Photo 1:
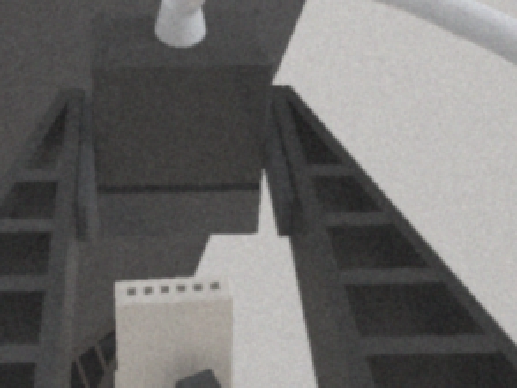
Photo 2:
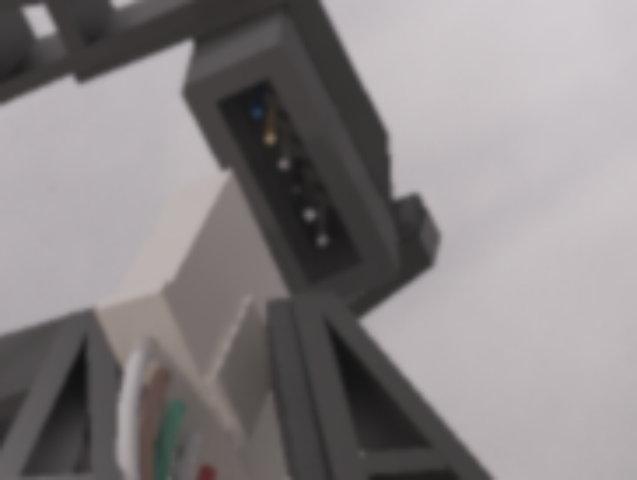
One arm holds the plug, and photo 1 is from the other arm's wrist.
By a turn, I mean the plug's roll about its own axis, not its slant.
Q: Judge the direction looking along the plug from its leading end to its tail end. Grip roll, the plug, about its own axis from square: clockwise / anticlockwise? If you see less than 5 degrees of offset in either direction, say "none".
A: Clockwise
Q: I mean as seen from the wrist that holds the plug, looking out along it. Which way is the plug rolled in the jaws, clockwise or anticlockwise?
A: Anticlockwise
